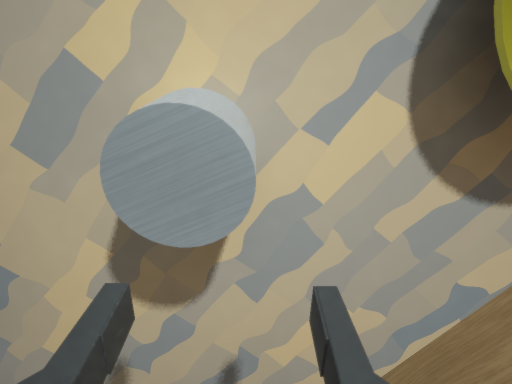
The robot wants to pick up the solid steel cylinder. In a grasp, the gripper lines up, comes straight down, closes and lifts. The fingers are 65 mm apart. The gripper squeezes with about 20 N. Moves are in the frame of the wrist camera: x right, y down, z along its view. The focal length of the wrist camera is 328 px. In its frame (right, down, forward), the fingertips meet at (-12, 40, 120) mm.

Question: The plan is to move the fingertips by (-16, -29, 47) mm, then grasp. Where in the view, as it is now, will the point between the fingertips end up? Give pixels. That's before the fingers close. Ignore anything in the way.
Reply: (201, 214)

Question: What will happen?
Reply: It slips out as the fingers close.
